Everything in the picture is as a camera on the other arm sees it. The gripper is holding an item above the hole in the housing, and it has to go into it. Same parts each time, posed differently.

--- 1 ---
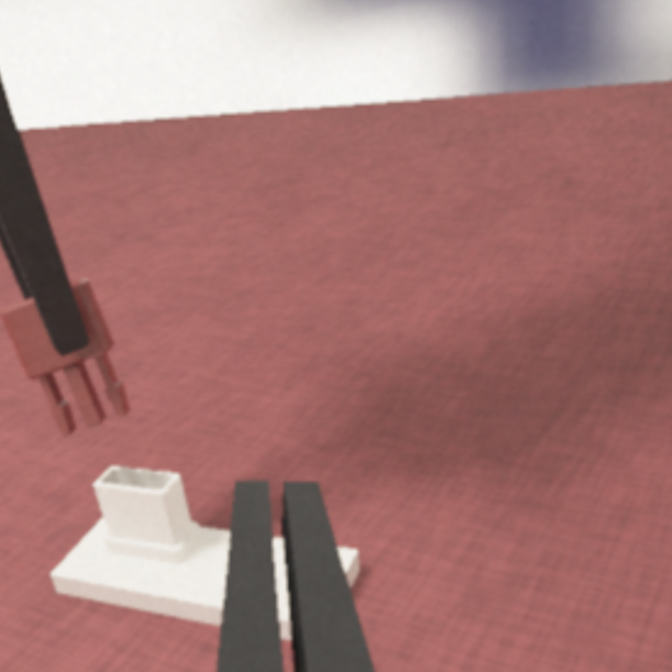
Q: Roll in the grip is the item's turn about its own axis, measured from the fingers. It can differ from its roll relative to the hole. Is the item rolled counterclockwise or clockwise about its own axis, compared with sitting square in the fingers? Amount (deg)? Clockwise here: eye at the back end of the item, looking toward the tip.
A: Clockwise, 25 deg

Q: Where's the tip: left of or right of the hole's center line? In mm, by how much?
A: Left, 6 mm
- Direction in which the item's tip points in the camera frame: [0.35, 0.90, 0.25]

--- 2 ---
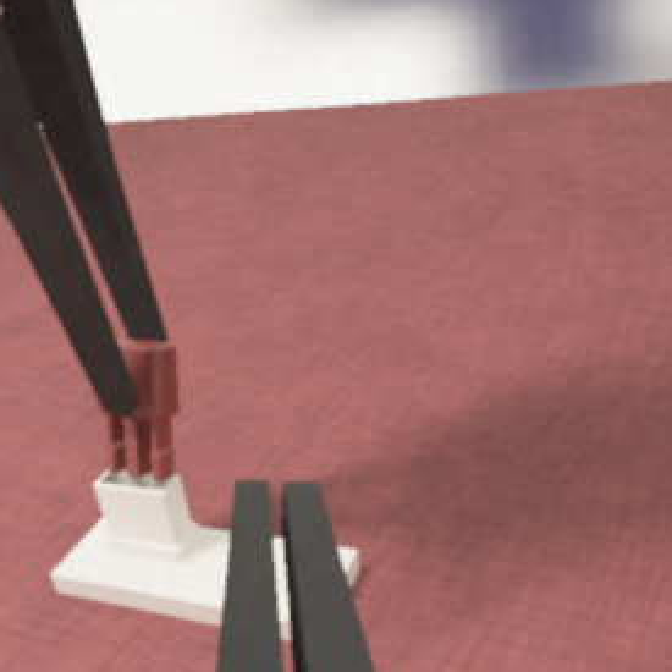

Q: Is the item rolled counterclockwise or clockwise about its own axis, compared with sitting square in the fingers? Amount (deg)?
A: Clockwise, 7 deg

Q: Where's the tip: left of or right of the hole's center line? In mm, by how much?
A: Right, 2 mm
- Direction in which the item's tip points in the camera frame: [0.04, 0.96, 0.27]

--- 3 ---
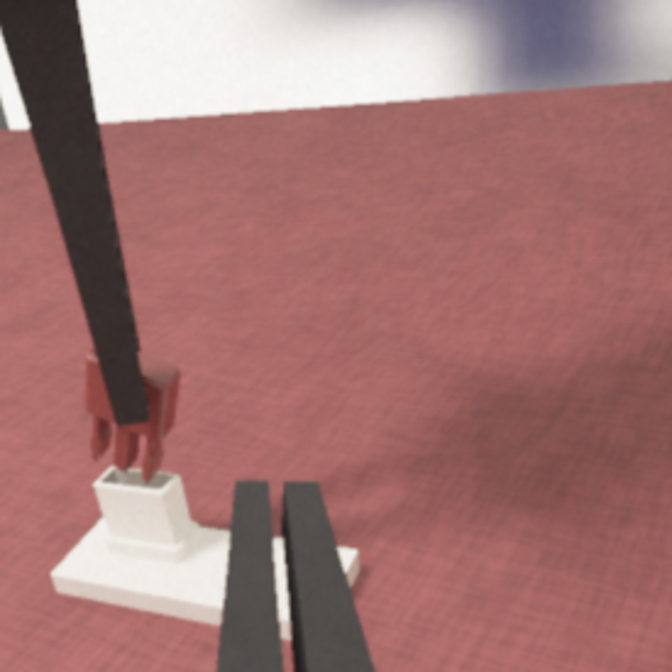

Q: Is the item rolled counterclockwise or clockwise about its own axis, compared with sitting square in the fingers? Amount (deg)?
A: Clockwise, 30 deg

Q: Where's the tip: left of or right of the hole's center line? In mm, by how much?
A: Left, 2 mm
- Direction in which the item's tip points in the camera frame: [-0.13, 0.71, 0.69]

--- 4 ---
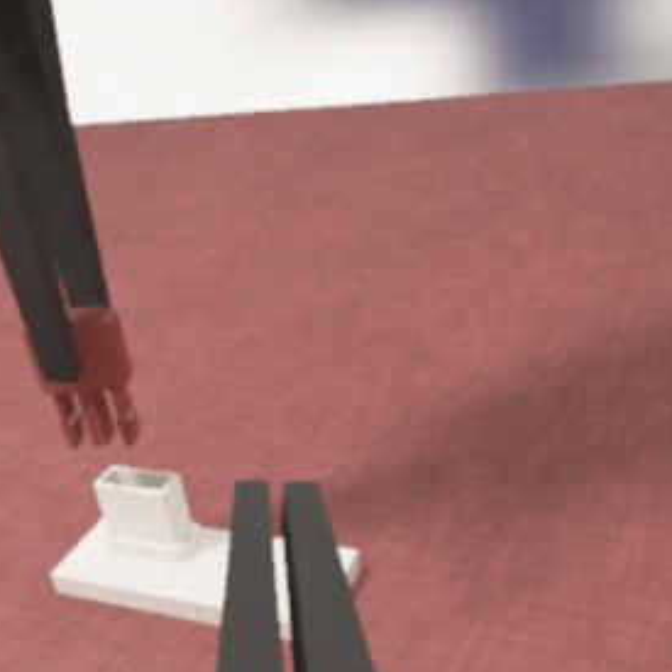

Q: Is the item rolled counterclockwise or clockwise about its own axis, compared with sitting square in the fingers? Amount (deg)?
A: Counterclockwise, 13 deg

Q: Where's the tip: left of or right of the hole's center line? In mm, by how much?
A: Left, 6 mm
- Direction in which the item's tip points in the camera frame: [0.19, 0.82, 0.53]

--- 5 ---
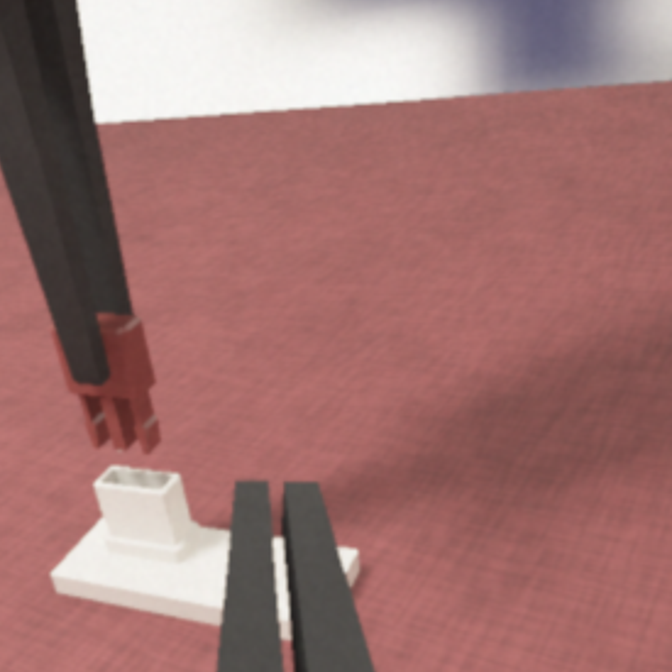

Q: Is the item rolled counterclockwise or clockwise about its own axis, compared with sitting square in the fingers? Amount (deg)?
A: 0 deg

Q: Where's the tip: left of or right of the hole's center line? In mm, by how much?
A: 0 mm
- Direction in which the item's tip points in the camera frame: [0.18, 0.84, 0.51]

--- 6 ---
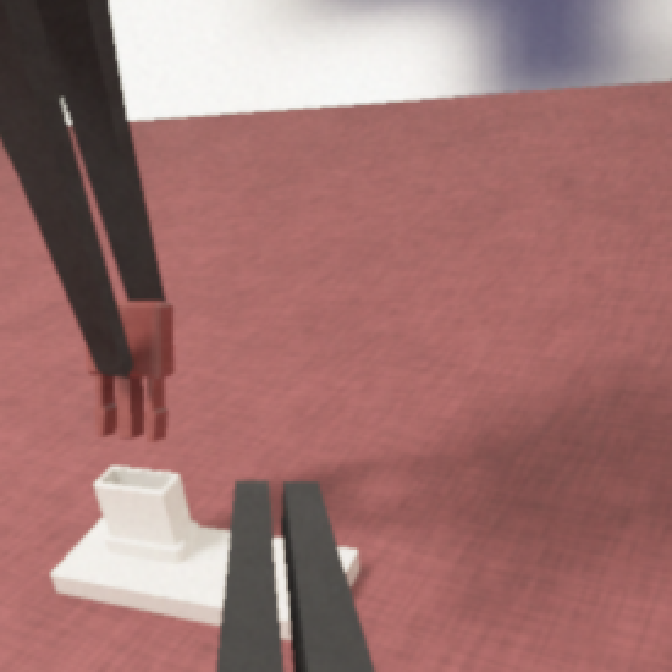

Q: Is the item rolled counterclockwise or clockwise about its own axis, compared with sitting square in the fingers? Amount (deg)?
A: Counterclockwise, 1 deg

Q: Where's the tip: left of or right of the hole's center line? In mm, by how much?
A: Right, 2 mm
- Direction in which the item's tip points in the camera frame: [0.00, 0.98, 0.21]

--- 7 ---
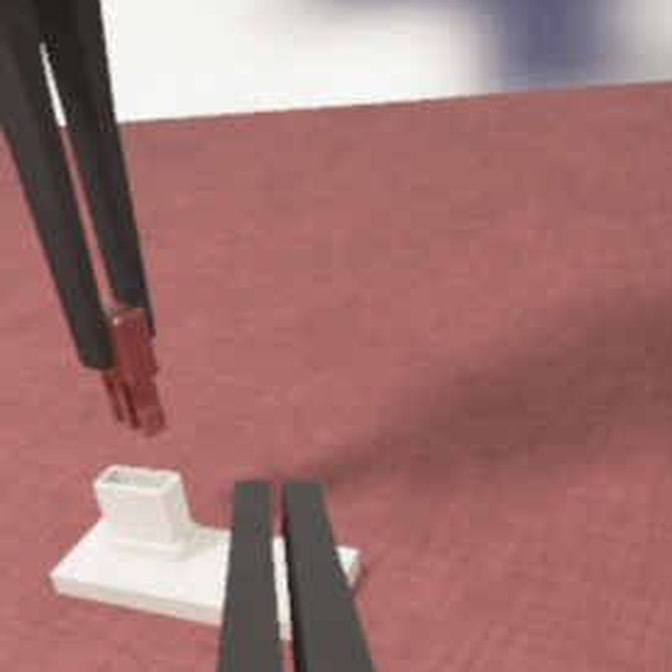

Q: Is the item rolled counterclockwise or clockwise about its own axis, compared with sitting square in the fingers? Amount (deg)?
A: Clockwise, 14 deg

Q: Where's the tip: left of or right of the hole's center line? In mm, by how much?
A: Right, 5 mm
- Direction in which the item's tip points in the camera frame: [0.21, 0.84, 0.49]

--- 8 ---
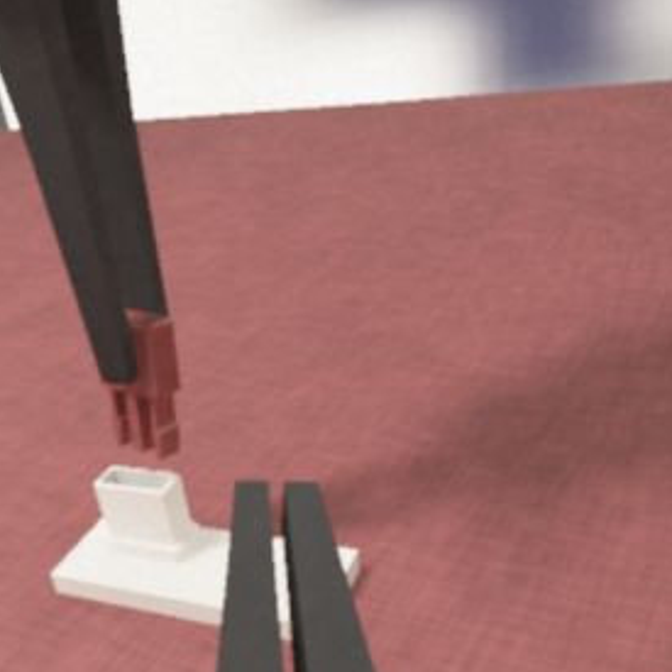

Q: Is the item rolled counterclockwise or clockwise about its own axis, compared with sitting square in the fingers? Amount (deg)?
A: Clockwise, 16 deg

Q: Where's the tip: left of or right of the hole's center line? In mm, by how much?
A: Right, 5 mm
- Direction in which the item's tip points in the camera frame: [0.10, 0.91, 0.41]
